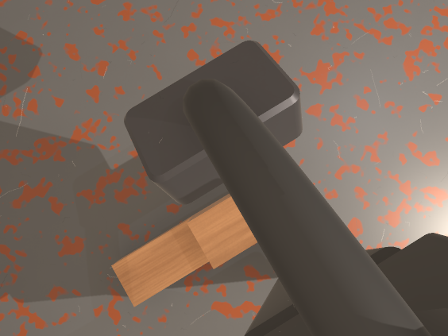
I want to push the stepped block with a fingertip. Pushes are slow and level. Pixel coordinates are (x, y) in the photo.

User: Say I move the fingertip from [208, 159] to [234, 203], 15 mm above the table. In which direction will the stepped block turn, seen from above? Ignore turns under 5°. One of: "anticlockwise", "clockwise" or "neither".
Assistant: clockwise
